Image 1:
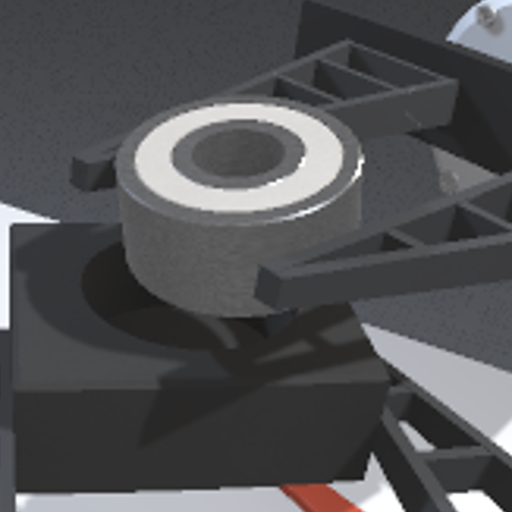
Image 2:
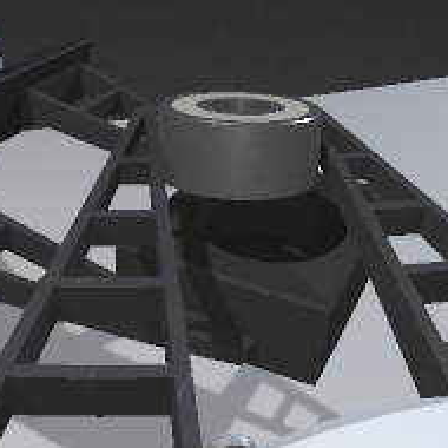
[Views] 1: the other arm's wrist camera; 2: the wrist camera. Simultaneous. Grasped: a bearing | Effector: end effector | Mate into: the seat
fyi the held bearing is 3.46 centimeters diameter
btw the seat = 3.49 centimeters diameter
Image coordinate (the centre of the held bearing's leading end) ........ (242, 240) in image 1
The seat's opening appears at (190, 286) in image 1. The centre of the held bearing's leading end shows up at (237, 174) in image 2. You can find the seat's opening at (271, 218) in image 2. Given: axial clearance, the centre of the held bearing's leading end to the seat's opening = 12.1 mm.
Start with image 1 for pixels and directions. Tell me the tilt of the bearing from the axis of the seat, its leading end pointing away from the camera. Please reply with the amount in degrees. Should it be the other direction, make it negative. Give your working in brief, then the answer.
Leading end at (242, 240)
10 mm back along its center line: (239, 183)
If it were straight, that would be at (249, 179)
The difference has a component of 4.0 px nearer to the camera
At about 2.97 px/mm, that's 4.0 / 2.97 = 1.3 mm
Its tail end leans asin(1.3 / 10) = 7° that way, so its leading end points further from the camera
So: 7
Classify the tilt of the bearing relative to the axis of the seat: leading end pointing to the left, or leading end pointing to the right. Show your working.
Leading end at (242, 240)
10 mm back along its center line: (239, 183)
If it were straight, that would be at (249, 179)
The difference has a component of 9.6 px to the left
At about 7.01 px/mm, that's 9.6 / 7.01 = 1.4 mm
Its tail end leans asin(1.4 / 10) = 8° that way, so its leading end points to the right
So: right
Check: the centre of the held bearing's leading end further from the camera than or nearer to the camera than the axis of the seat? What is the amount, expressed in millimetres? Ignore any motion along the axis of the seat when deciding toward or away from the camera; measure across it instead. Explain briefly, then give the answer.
Image 1: leading end at (242, 240), seat at (190, 286)
Image 2: leading end at (237, 174), seat at (271, 218)
Let g be the gap along the axis, d the offset away from image 1's camera, and s the offset to the right in image 1
s ≈ 7.0 mm
In image 1 it looks 7.4 mm out along the axis: 0.86 g + 0.52 d - 0.01 s = 7.4
In image 2 it looks -8.3 mm across the axis (right is positive): 0.85 d - 0.53 s = -8.3
Solving: g = 12.0 mm, d = -5.4 mm
So: 5.4 mm nearer
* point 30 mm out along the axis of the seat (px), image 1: (208, 108)
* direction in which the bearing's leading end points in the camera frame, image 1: [0.16, 0.81, 0.56]
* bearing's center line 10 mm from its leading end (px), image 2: (239, 129)
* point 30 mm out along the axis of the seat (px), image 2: (284, 95)
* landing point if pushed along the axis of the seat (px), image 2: (233, 221)
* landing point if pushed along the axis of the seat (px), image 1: (232, 309)
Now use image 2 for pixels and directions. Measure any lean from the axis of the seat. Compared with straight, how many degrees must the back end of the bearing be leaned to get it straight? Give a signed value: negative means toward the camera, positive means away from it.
-11°
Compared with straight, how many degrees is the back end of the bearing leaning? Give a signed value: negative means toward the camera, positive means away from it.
+11°
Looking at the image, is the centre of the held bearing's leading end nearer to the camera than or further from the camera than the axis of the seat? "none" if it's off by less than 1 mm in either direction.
nearer
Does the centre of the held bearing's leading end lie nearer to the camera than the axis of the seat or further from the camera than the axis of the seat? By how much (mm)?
2.8 mm nearer
